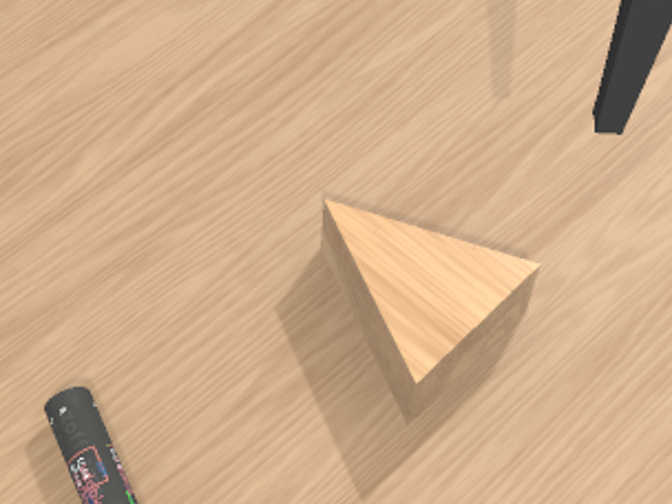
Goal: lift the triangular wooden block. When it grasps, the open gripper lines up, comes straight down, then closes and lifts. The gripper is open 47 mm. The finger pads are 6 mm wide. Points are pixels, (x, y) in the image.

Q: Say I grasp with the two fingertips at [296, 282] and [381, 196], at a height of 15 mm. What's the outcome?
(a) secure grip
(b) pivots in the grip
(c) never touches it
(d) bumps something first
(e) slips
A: a
